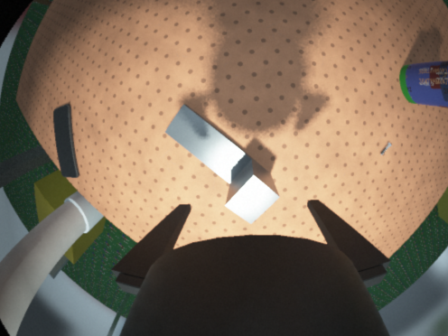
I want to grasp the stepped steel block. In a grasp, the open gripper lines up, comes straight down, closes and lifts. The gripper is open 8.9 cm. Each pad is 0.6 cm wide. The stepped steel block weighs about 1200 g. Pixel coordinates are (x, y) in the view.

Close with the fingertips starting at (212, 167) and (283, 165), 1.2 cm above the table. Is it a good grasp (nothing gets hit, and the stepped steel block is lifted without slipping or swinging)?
No.
